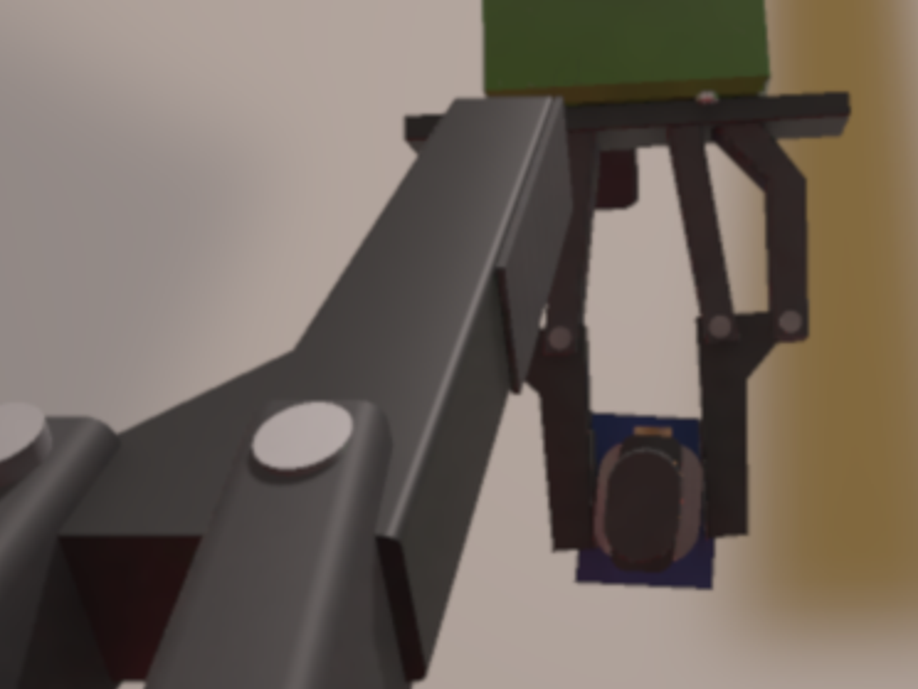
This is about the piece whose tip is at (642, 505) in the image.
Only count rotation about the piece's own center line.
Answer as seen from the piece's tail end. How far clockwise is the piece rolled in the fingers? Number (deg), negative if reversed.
-8
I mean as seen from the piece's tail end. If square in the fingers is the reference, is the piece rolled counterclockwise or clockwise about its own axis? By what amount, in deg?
8 deg counterclockwise
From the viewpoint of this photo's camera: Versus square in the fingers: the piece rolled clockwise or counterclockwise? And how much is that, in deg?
8 deg clockwise
